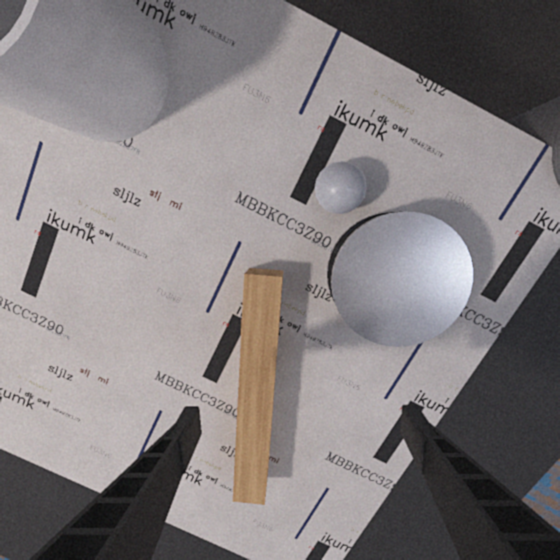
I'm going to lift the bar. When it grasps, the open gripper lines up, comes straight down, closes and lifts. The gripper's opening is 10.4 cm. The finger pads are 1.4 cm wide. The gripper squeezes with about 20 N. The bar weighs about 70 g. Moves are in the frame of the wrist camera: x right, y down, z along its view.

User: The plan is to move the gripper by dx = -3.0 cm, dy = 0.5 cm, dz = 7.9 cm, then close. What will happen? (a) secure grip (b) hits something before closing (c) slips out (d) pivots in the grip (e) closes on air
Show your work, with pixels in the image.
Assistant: Open fingertips: (187, 381) and (321, 379)
Their height above the table: 0.6 cm
Way in: clear.
The fingers overlap it by 2.0 cm from their tips.
Width at the pads: 2.6 cm
Once gripped, the pads press on it head-on.
Weight: about 70 g
Center of mass: (257, 388), 0.3 cm horizontally from the middle of where it's gripped
The pads can hold that.
Answer: a
